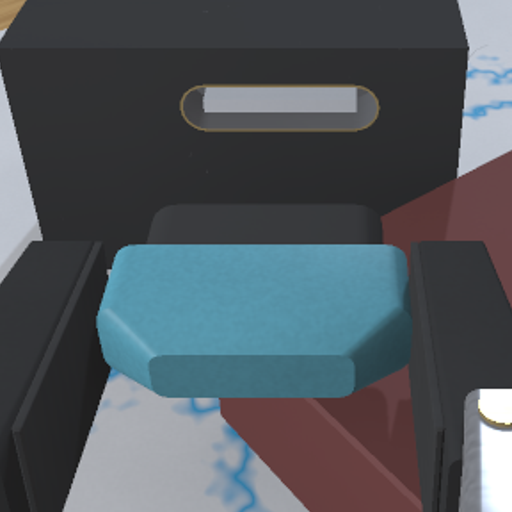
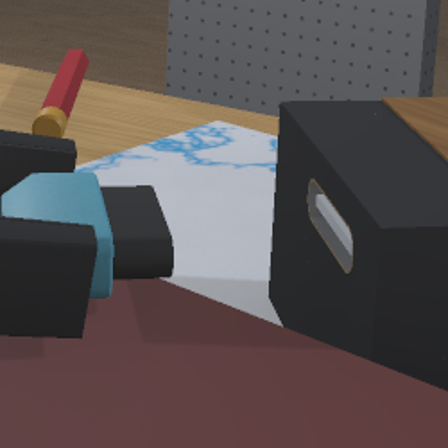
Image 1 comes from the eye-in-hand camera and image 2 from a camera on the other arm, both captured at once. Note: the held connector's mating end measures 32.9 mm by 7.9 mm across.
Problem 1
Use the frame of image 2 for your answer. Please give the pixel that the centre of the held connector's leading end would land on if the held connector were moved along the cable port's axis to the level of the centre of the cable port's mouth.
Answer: [329, 224]

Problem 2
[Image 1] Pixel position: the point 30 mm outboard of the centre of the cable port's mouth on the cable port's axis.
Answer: [269, 214]

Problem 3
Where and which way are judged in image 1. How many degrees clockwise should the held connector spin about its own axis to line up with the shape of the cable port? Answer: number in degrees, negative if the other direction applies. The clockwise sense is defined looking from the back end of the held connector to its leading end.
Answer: 0

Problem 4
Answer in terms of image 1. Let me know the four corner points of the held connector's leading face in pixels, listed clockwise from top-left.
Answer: [151, 203], [381, 203], [379, 247], [157, 247]

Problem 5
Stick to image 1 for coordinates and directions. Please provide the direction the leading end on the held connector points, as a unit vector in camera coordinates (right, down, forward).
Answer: [0.00, -0.60, 0.80]

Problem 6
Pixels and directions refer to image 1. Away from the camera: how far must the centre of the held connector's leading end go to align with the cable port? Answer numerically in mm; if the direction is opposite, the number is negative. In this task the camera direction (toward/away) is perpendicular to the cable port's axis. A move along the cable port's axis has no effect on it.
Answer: -0.1

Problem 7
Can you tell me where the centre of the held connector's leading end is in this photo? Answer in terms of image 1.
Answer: [267, 225]

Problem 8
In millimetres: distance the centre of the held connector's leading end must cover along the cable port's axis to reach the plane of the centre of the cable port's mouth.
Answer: 32.7 mm

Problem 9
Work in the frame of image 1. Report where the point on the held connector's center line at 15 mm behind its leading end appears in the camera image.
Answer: [260, 296]

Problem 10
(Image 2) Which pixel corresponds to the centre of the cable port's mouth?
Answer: [329, 223]

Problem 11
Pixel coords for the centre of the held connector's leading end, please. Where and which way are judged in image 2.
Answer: [161, 229]

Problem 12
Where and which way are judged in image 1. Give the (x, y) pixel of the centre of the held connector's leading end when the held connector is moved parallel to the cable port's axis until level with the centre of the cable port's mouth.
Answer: [279, 108]

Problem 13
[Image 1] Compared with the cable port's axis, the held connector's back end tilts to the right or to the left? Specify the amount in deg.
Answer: 0°

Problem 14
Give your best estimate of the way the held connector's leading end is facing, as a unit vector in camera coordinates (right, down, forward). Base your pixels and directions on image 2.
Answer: [0.97, 0.01, 0.25]

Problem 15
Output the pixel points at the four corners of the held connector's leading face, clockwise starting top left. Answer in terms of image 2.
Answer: [151, 180], [174, 242], [172, 284], [149, 217]

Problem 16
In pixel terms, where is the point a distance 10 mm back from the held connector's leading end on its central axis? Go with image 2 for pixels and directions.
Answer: [107, 230]

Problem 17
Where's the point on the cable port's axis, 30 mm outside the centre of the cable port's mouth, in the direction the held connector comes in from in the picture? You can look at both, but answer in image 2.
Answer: [175, 228]

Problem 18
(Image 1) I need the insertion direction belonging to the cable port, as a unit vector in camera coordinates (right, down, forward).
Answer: [0.00, -0.60, 0.80]

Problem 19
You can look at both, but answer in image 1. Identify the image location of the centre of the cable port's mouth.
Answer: [279, 108]
